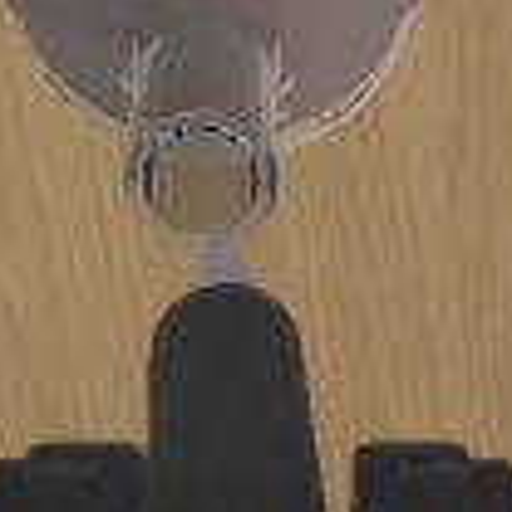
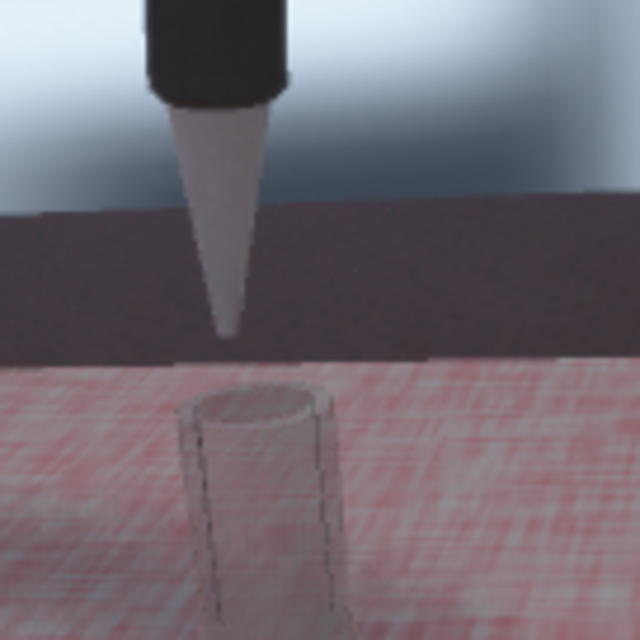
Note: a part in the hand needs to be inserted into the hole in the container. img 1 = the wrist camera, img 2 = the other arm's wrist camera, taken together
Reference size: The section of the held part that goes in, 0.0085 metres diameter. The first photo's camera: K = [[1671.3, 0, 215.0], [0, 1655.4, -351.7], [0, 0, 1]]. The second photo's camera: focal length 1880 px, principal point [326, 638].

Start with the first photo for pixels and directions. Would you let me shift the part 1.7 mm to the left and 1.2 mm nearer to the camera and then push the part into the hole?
No. Tilt the part's rear end 2 deg to the left and 5 deg further from the camera, pivoting on its tip. Then make that move, and slide it straight in.
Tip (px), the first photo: [218, 232]
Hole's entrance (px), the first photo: [200, 181]
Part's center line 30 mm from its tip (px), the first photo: [230, 427]
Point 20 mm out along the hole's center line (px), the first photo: [194, 307]
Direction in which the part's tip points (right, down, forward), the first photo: [-0.02, -0.09, 1.00]
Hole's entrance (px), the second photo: [254, 404]
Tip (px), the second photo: [227, 334]
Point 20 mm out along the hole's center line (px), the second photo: [230, 170]
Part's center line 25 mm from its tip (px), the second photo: [216, 27]
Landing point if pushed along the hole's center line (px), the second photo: [235, 410]
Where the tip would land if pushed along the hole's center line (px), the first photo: [219, 193]

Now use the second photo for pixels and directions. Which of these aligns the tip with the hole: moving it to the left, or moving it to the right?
Right
